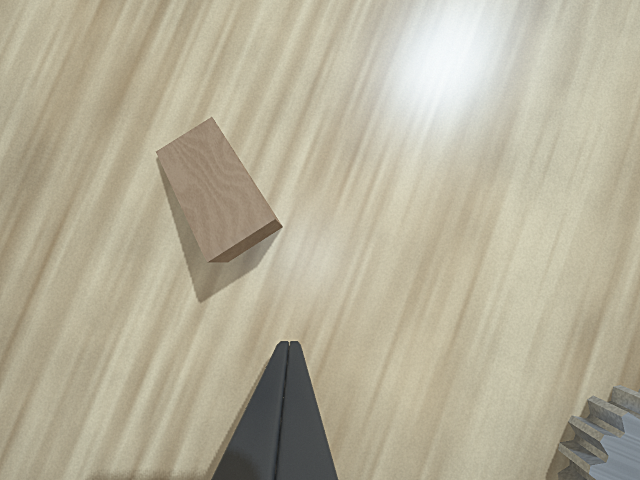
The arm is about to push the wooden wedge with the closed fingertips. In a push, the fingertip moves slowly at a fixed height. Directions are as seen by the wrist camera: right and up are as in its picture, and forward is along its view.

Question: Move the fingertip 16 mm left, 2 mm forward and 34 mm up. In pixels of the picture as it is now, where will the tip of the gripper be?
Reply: (240, 234)

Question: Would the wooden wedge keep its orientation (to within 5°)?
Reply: Yes
